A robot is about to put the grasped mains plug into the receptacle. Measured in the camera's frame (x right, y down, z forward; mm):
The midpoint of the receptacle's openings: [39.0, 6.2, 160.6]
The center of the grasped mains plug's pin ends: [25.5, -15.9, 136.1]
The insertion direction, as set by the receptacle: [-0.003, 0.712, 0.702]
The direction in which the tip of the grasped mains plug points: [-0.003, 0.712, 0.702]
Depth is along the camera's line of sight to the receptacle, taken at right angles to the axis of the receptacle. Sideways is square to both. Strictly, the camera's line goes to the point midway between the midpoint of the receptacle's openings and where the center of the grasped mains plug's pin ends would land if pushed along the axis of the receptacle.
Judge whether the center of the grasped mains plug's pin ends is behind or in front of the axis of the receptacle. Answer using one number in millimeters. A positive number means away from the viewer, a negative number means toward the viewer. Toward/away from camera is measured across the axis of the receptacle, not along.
-6
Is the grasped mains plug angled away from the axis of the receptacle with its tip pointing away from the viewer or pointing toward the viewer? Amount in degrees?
0 degrees
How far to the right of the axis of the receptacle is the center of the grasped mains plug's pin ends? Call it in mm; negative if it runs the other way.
-12
